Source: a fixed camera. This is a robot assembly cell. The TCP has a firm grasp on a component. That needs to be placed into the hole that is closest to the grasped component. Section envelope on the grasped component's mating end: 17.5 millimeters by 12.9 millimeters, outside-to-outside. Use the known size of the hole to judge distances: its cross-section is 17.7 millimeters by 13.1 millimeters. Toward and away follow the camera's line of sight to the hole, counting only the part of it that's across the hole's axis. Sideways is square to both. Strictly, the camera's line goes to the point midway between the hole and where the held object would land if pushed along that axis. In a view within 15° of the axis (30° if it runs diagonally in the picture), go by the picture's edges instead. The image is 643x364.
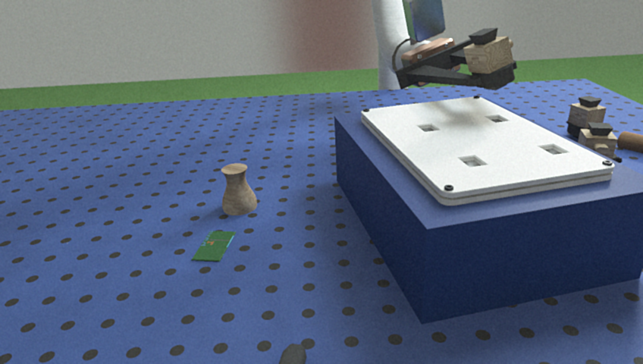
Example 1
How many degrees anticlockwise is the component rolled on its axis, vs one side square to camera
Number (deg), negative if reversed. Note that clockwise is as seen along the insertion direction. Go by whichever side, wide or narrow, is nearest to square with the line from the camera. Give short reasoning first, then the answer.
Across its lower end, its midline runs from (490, 89) to (500, 84)
Square to the camera, that would run from (488, 89) to (502, 85)
So it's rolled about 34° anticlockwise
Answer: +34
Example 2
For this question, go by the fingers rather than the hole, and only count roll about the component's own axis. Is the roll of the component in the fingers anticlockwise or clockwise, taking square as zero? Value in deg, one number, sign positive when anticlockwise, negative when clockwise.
+6
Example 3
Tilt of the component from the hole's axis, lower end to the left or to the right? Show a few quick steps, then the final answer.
Lower end at (495, 87)
50 mm back along its center line: (483, 34)
If it were straight, that would be at (502, 30)
The difference has a component of 18.4 px to the left
At about 1.2 px/mm, that's 18.4 / 1.2 = 15.3 mm
Its upper end leans asin(15.3 / 50) = 18° that way, so its lower end points to the right
Answer: right
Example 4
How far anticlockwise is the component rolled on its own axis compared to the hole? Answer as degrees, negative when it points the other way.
+6
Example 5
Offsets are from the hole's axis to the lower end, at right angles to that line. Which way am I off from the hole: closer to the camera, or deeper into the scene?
Deeper into the scene.
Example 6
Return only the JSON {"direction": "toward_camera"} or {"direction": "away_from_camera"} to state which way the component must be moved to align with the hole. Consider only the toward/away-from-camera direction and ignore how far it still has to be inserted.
{"direction": "toward_camera"}
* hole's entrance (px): (497, 118)
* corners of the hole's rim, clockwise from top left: (485, 116), (498, 114), (509, 120), (495, 122)
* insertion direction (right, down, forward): [0.05, 0.89, 0.44]
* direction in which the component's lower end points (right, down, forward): [0.35, 0.86, 0.37]
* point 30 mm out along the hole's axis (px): (501, 86)
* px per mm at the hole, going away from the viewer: 0.3
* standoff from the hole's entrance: 24.7 mm
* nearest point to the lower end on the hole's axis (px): (500, 92)
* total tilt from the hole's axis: 18 degrees
